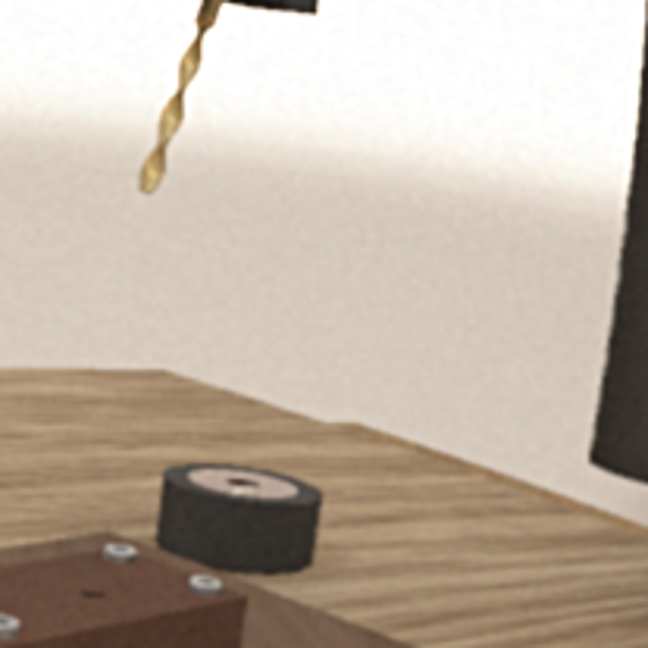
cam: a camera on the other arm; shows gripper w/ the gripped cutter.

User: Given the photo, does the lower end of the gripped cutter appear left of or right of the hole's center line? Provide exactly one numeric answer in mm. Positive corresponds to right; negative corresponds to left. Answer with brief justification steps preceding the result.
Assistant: Lower end at [145, 191], hole at [92, 594]
Gap along the axis ≈ 67.3 mm
Pushed straight in, it lands at [103, 600]
Its miss has a component of 11.0 px right
Scale that way ≈ 5.99 px/mm
Offset = 11.0 / 5.99 = 1.8 mm
=> 1.8
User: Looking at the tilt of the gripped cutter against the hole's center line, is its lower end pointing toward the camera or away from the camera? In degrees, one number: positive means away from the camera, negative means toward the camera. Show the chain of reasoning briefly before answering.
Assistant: If it were straight, the gripped cutter would be seen about 89° from end-on
It's seen about 98° from end-on
Its top leans 98 - 89 = 9° away from the camera, so its lower end points toward the camera
=> -9
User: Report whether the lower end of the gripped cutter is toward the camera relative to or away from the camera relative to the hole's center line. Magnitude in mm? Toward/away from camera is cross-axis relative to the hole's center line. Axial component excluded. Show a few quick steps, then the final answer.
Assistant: Lower end at [145, 191], hole at [92, 594]
Gap along the axis ≈ 67.3 mm
Pushed straight in, it lands at [103, 600]
Its miss has a component of 4.8 px toward the camera
Scale that way ≈ 1.78 px/mm
Offset = 4.8 / 1.78 = 2.7 mm
=> 2.7 mm toward
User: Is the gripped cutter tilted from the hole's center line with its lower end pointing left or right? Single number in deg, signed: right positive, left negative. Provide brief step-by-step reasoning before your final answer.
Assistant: Lower end at [145, 191]
30 mm back along its center line: [205, 19]
If it were straight, that would be at [162, 3]
The difference has a component of 44.8 px right
At about 6.48 px/mm, that's 44.8 / 6.48 = 6.9 mm
Its top leans asin(6.9 / 30) = 13° that way, so its lower end points left
=> -13
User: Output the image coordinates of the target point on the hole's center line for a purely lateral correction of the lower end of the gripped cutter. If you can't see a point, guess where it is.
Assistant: [134, 190]
